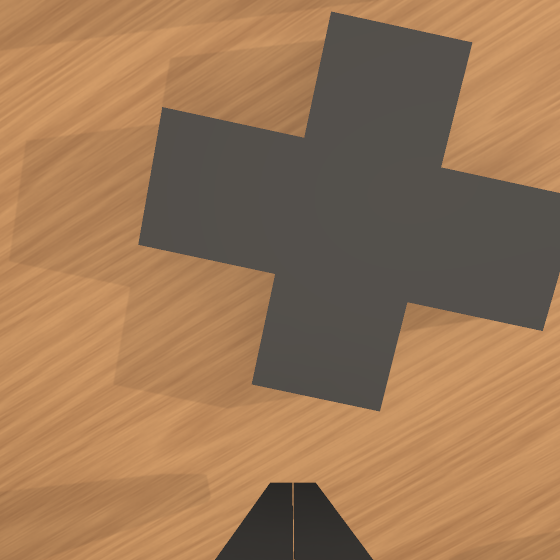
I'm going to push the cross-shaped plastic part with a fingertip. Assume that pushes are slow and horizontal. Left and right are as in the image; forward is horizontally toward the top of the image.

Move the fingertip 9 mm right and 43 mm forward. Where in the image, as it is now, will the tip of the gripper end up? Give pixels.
[332, 321]

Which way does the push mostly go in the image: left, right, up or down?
up

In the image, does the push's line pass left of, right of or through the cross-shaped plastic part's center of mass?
Through it

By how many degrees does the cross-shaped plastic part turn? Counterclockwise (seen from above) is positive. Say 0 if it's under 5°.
0

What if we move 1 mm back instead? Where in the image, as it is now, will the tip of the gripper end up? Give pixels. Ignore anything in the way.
[293, 498]

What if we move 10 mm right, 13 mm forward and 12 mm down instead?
[330, 424]
